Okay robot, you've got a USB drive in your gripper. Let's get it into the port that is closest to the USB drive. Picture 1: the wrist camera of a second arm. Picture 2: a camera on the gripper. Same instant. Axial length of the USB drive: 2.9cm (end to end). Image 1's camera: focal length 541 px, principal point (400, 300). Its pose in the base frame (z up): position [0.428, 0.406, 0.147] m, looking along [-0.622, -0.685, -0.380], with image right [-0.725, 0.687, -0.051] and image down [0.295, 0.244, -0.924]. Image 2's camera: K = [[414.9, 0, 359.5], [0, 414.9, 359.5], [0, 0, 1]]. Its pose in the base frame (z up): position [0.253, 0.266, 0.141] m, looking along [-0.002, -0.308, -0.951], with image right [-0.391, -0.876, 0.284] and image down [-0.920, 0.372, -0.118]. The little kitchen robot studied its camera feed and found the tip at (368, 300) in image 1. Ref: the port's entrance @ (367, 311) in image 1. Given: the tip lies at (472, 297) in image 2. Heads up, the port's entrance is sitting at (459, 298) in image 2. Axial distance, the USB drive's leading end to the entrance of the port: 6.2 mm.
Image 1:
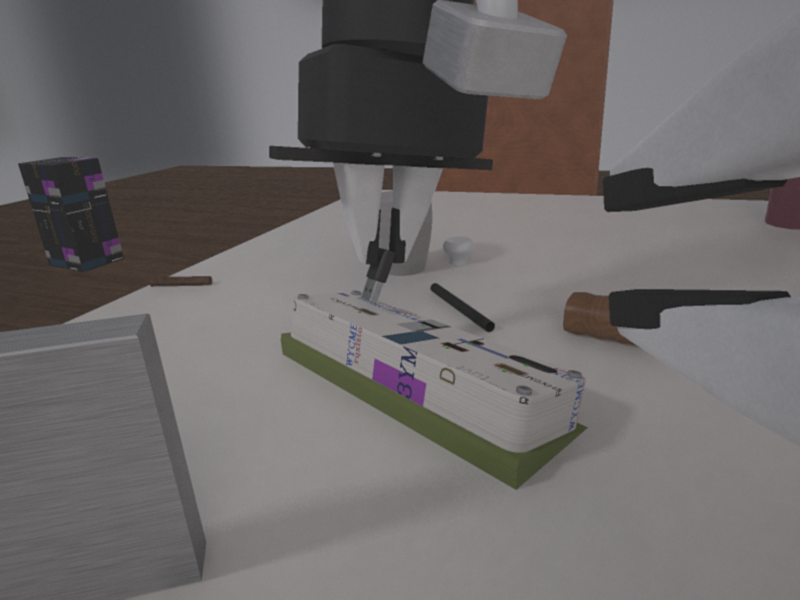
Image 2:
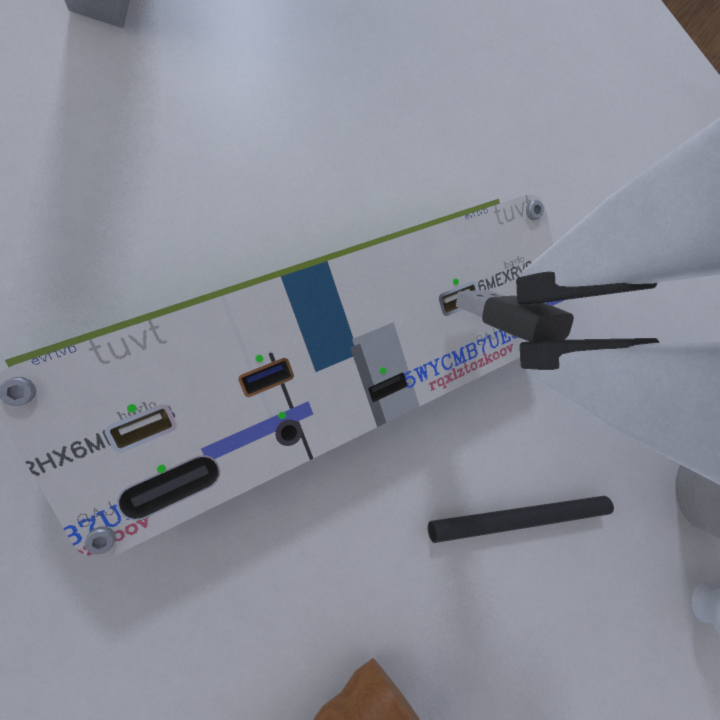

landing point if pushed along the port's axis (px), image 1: (367, 311)
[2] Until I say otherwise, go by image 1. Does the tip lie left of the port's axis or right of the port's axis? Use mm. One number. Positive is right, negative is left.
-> 0.0
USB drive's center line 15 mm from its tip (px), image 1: (377, 275)
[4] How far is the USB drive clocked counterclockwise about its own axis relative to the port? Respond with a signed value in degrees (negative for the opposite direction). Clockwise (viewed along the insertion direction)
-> -17
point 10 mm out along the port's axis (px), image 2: (480, 297)
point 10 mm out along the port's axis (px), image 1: (369, 294)
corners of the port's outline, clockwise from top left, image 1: (356, 309), (363, 308), (378, 314), (371, 315)
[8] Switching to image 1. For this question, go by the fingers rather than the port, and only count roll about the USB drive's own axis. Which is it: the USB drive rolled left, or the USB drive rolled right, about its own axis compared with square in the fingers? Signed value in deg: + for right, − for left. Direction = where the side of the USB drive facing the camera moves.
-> +1
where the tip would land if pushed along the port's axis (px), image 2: (459, 298)
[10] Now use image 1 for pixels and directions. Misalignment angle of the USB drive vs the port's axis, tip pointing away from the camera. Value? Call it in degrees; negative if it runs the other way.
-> -12
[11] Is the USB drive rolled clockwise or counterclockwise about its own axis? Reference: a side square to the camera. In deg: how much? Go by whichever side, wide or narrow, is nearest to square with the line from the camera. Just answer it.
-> 27 degrees counterclockwise
